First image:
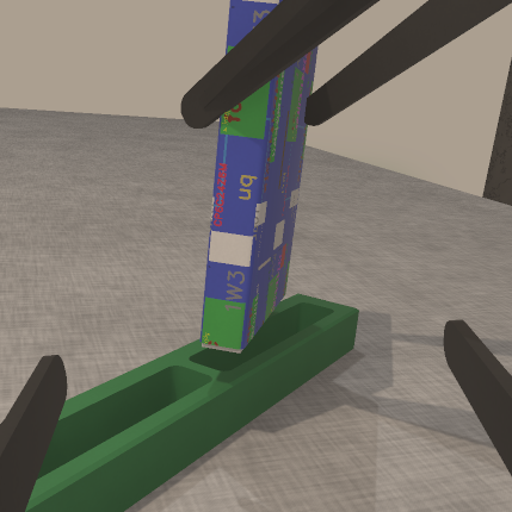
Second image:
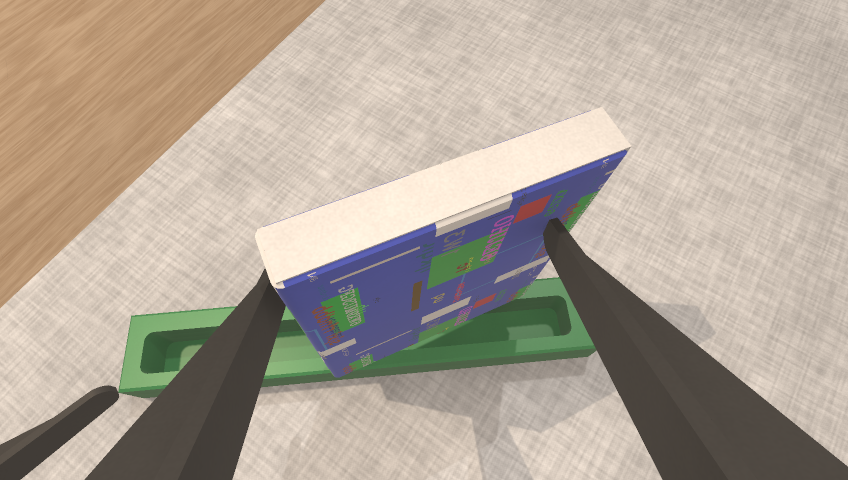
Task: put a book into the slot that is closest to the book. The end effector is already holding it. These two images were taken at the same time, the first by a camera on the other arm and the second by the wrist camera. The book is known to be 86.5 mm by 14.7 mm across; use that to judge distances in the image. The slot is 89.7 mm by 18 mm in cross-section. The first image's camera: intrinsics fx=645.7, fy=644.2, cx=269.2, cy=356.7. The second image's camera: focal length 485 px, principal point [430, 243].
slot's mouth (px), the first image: [270, 331]
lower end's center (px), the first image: [249, 317]
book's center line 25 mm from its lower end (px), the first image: [256, 252]
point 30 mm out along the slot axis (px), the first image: [276, 260]
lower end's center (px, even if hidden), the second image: [427, 319]
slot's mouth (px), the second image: [466, 323]
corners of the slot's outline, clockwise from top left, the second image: [363, 312], [564, 294], [573, 334], [364, 353]
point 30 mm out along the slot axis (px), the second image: [470, 302]
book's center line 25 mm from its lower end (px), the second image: [431, 300]
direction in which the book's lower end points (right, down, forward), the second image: [-0.06, 0.42, 0.90]
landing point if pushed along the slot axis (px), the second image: [428, 326]
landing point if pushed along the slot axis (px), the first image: [247, 343]
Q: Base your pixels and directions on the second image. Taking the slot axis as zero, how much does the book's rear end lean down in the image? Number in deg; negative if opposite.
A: -0.7
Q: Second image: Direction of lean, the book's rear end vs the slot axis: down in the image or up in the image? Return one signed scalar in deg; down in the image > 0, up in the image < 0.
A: -0.7
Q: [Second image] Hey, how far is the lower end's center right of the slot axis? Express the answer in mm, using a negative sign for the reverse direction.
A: -16.7
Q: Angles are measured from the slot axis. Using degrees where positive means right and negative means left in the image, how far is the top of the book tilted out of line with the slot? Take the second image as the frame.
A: 4.5°
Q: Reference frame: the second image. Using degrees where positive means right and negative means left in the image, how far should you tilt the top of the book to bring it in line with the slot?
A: -4.5°
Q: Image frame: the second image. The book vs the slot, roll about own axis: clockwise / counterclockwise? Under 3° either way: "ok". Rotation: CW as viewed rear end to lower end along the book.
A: counterclockwise
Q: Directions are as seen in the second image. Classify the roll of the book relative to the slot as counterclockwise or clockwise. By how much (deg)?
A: 19.8° counterclockwise
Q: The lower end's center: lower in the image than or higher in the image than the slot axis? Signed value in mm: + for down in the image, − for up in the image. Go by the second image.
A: 1.1
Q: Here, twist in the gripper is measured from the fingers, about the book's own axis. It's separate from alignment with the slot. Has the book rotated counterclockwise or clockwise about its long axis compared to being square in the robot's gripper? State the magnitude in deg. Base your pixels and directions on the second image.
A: 19.8° counterclockwise
